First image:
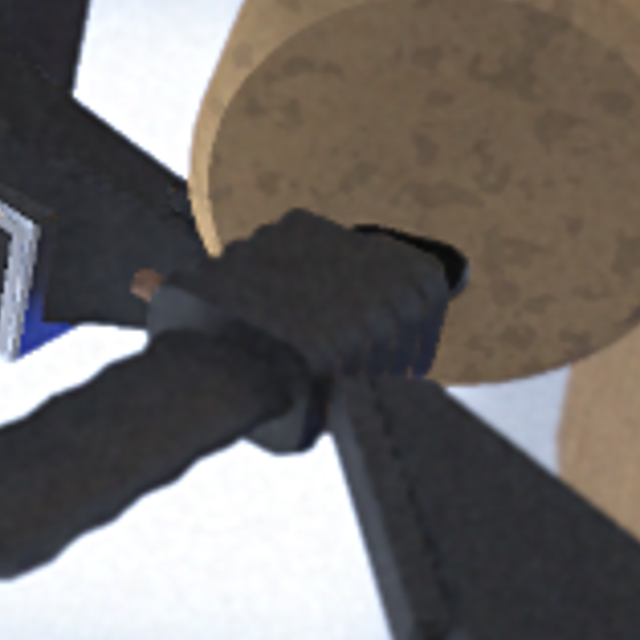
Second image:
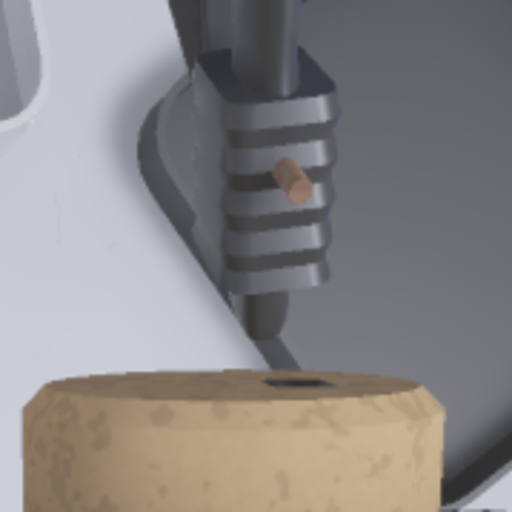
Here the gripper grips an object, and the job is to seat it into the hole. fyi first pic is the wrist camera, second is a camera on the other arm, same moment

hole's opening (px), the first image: x=400, y=264
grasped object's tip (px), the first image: x=404, y=263
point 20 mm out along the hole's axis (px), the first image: x=360, y=437
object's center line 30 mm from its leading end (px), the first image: x=125, y=429
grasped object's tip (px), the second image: x=257, y=322
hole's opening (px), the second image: x=298, y=383
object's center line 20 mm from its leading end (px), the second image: x=263, y=80
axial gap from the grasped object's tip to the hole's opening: 5 mm
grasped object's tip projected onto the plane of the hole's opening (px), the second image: x=255, y=383
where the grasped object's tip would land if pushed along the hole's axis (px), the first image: x=413, y=223
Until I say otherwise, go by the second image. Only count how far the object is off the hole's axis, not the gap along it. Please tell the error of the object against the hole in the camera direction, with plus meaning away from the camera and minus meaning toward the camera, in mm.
-1 mm
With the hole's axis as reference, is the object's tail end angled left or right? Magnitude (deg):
right, 1 deg
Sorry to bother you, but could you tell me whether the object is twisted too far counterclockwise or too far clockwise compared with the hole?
Counterclockwise
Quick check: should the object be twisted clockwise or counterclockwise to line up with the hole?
clockwise
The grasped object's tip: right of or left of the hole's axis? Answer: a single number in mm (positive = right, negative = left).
-4
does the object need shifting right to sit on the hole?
yes
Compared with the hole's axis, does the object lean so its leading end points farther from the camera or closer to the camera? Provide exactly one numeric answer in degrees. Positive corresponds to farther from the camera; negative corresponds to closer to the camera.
27
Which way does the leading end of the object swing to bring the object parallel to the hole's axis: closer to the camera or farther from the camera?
closer
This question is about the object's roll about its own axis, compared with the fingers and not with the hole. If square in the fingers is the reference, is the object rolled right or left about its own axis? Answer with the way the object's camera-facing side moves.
left
